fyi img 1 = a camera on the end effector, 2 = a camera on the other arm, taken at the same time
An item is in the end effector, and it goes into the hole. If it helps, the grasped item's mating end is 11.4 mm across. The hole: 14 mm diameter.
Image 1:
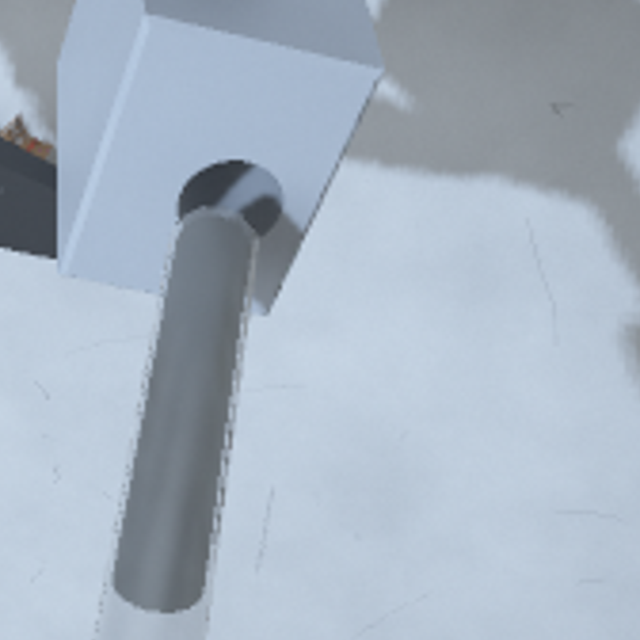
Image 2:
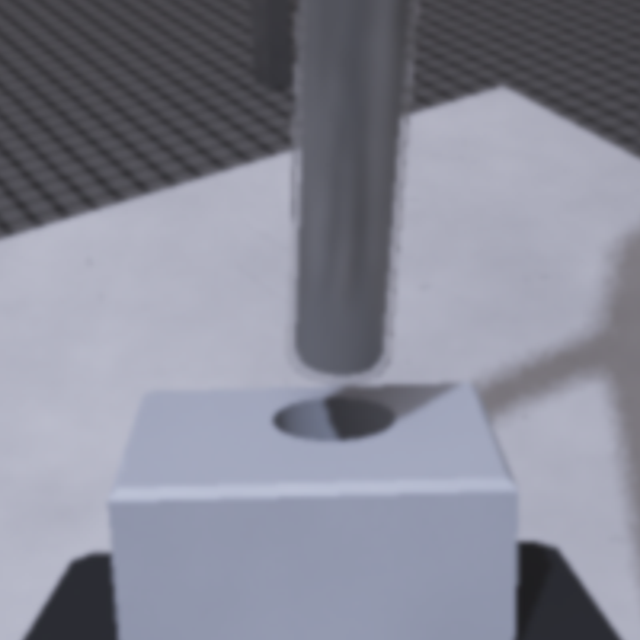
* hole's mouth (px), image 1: (230, 205)
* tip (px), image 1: (214, 239)
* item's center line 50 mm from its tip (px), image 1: (166, 531)
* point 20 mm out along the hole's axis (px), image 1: (243, 303)
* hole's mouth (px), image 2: (334, 418)
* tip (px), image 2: (338, 363)
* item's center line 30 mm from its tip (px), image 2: (352, 92)
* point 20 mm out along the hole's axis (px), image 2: (330, 245)
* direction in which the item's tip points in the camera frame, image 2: [-0.03, 0.88, 0.48]
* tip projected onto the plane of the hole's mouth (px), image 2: (339, 426)
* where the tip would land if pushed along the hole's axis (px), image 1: (210, 204)
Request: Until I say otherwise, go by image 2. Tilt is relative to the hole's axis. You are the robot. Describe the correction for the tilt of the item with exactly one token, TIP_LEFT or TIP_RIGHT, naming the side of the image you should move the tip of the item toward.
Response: TIP_RIGHT
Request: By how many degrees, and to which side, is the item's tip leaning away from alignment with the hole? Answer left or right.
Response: 4 degrees, left
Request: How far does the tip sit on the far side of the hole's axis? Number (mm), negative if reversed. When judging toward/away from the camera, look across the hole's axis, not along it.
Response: -2.5
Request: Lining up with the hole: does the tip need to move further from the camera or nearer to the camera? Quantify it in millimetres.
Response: further, 2.5 mm
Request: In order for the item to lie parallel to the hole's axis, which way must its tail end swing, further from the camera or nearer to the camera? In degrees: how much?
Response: further, 9°
